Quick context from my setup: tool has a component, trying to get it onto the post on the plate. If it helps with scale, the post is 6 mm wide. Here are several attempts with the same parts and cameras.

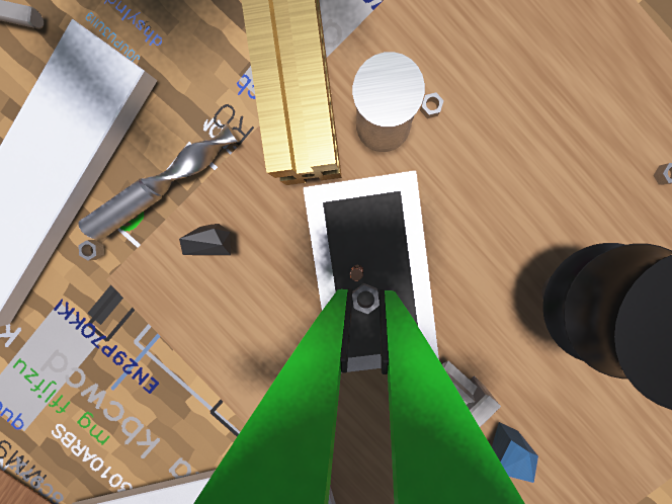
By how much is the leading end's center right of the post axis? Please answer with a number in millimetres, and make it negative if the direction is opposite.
4.4
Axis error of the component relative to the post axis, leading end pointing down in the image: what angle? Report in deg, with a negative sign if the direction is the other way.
0.0
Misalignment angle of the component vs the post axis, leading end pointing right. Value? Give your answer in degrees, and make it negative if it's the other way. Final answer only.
0.0
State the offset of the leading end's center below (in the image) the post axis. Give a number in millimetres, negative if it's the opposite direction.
6.5
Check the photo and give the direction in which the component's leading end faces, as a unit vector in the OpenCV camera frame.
[0.04, -0.08, 1.00]
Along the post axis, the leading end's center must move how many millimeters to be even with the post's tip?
Can't tell exactly from nearly end-on: probably 14 to 28 mm. A side view would settle it.

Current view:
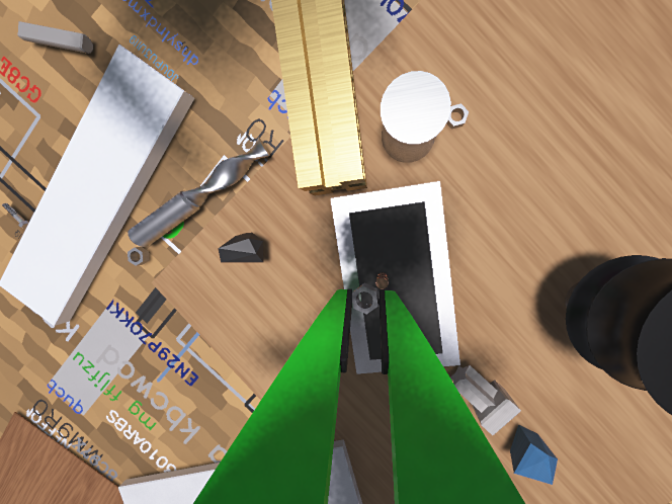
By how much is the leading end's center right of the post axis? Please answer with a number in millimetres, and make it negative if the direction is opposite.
-5.7
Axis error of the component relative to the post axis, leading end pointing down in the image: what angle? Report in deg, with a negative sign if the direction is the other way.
-3.2
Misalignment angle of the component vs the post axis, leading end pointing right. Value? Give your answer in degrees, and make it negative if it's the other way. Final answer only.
6.5
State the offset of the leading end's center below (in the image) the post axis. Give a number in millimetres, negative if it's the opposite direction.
0.5
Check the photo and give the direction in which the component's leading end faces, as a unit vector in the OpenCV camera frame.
[0.21, -0.16, 0.96]
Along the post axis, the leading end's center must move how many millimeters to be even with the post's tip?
Can't tell exactly from nearly end-on: probably 22 to 36 mm. A side view would settle it.

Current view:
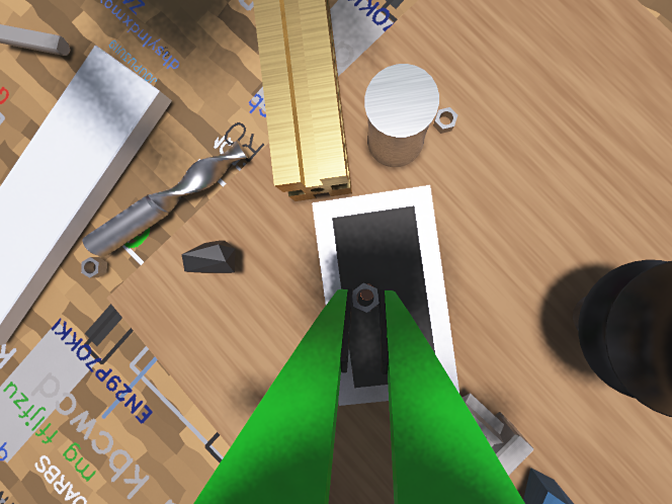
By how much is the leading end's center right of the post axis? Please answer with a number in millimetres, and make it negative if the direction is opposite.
0.0
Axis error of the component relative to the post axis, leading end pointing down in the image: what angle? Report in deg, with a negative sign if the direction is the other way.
11.0
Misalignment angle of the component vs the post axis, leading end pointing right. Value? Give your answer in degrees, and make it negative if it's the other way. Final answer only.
3.9
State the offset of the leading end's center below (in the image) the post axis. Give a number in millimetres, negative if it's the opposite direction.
1.2
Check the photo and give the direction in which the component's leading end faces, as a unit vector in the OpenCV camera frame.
[0.14, 0.21, 0.97]
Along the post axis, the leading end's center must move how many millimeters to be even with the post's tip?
Can't tell exactly from nearly end-on: probably 4 to 17 mm. A side view would settle it.

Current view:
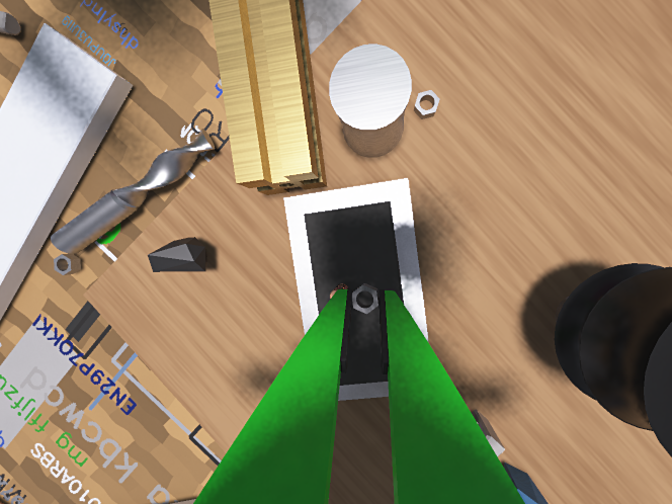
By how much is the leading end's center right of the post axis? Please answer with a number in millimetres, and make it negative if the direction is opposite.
12.0
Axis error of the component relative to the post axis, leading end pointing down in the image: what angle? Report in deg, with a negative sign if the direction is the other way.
0.5
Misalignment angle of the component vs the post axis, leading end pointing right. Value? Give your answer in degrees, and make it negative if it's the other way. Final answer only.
5.1
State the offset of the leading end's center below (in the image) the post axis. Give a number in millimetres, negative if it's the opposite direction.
-0.4
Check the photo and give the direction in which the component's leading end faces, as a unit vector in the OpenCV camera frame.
[0.18, -0.06, 0.98]
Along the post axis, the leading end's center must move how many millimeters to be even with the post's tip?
Can't tell exactly from nearly end-on: probably 0 to 11 mm. A side view would settle it.

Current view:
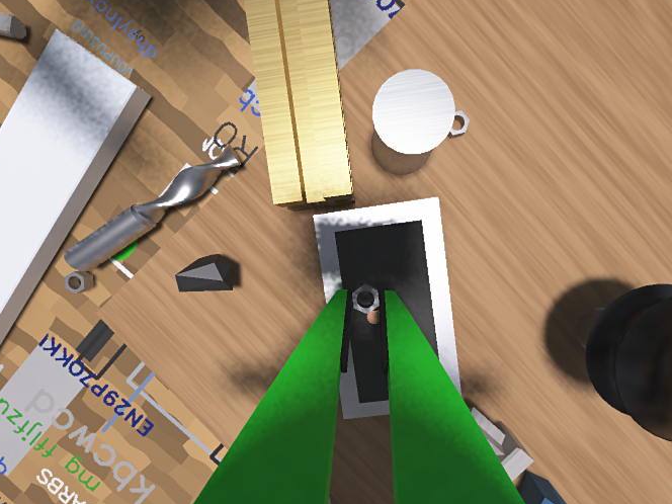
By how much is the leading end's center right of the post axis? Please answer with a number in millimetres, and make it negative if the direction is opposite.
-3.3
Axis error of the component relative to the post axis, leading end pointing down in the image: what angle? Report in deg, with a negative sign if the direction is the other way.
1.9
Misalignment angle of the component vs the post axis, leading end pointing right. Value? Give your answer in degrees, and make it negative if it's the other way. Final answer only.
1.5
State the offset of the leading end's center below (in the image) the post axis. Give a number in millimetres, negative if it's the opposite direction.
-8.6
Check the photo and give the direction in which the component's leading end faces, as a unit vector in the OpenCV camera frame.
[0.06, -0.04, 1.00]
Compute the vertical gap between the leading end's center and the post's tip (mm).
2.1
